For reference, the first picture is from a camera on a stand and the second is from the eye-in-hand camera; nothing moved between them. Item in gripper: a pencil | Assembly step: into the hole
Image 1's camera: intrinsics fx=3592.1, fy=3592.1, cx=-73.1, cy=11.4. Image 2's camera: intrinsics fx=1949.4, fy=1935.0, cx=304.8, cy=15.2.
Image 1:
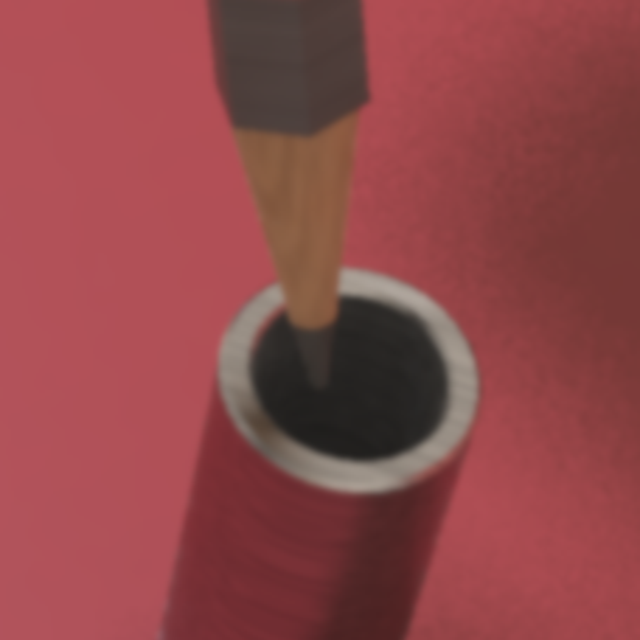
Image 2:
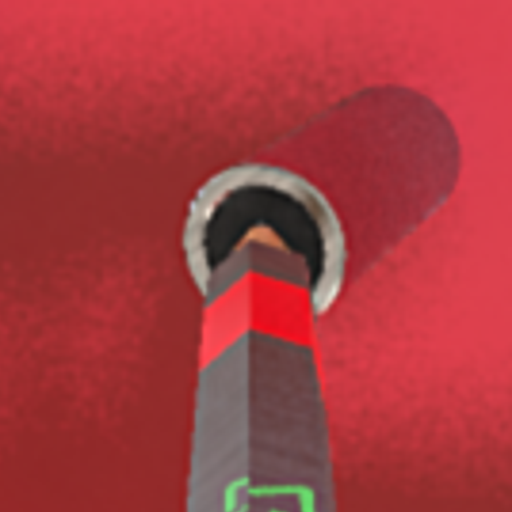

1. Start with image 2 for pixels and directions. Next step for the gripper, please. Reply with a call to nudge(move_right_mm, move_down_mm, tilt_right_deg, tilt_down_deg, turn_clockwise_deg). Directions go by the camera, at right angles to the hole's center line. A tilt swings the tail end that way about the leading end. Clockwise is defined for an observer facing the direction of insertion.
nudge(-0.1, 2.4, -21, 1, 0)
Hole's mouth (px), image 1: [351, 373]
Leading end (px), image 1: [318, 383]
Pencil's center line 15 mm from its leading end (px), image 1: [301, 193]
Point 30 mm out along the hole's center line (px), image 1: [428, 89]
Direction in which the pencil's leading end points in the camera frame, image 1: [0.13, 0.83, 0.54]
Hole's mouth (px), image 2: [261, 249]
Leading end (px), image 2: [261, 226]
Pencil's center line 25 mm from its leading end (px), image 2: [261, 300]
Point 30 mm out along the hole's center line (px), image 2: [132, 344]
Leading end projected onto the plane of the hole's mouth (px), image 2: [262, 225]
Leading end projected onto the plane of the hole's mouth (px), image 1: [318, 386]
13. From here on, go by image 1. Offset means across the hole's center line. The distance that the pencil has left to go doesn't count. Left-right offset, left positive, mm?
2 mm
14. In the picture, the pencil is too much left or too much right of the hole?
Too much left
